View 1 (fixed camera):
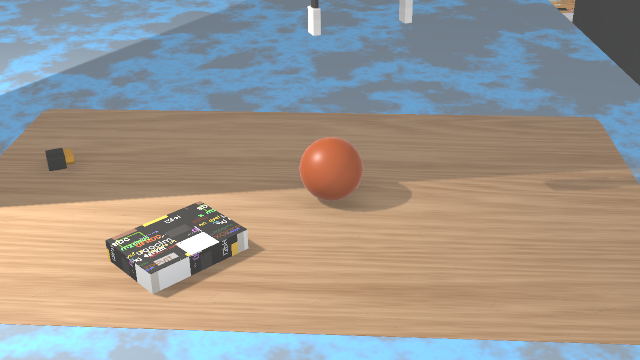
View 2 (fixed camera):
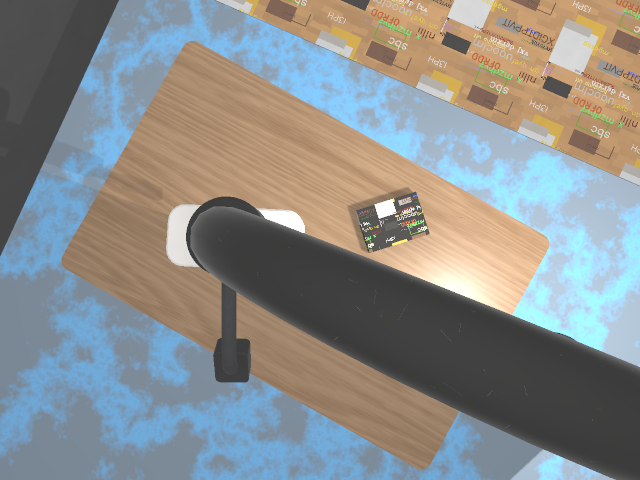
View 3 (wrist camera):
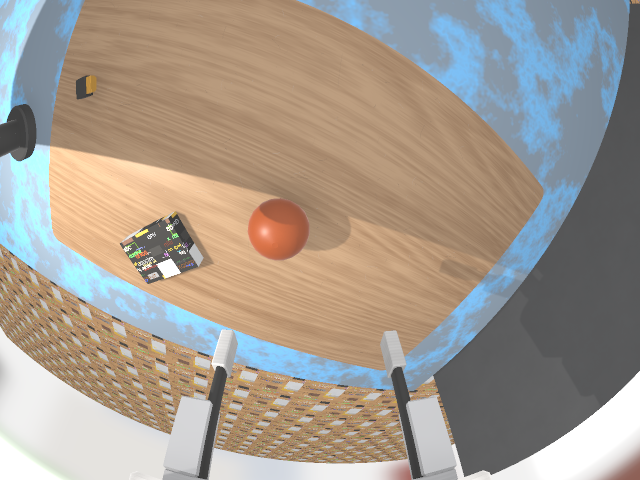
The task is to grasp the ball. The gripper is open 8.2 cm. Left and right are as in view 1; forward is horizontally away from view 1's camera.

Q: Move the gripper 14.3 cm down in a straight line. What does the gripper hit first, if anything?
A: The ball
